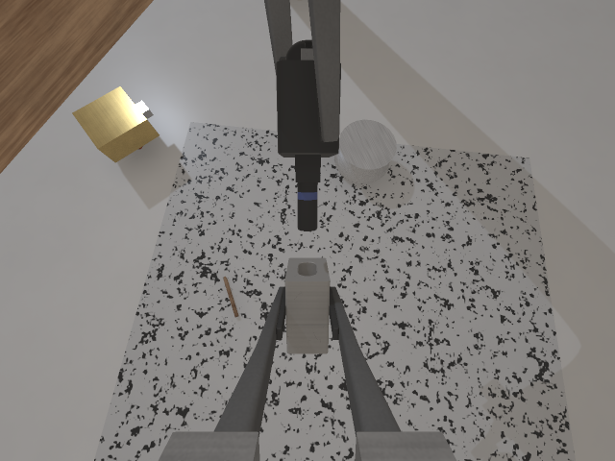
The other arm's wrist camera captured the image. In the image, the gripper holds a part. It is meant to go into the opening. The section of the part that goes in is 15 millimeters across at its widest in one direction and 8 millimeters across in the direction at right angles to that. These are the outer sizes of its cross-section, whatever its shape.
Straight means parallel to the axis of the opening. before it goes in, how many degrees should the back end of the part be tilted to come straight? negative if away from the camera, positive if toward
+3°
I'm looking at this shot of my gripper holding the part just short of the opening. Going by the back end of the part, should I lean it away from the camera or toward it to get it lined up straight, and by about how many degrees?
Toward the camera, 3°
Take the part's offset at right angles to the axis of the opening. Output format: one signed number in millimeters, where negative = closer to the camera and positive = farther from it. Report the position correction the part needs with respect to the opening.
3
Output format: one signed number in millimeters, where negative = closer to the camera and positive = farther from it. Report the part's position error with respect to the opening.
-3
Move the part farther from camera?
Yes
